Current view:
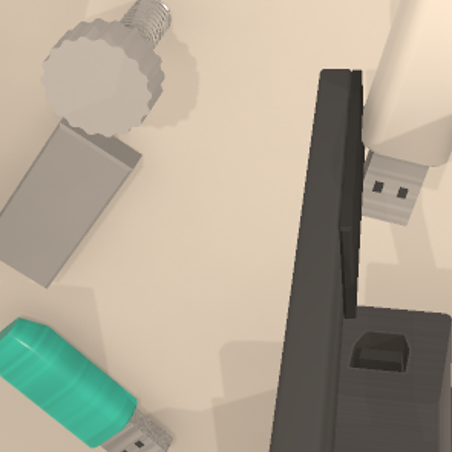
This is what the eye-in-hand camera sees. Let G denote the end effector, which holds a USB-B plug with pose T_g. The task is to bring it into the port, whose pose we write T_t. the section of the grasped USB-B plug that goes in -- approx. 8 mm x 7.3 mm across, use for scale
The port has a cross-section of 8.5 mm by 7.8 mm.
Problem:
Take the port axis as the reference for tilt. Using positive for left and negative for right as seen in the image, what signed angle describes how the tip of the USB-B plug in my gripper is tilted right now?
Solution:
18°

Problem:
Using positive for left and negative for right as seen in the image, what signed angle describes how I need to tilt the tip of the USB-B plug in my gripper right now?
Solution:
-18°

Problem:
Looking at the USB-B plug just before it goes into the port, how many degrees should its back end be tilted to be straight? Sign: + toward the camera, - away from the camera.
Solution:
-2°

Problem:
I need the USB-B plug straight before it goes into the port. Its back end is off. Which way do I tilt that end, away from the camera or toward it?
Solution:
Away from the camera.

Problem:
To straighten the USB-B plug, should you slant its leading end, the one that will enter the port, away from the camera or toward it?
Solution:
toward

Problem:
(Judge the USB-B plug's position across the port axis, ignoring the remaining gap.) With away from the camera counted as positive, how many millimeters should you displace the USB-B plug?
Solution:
-3.5 mm

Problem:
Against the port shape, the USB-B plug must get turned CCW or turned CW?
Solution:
CW
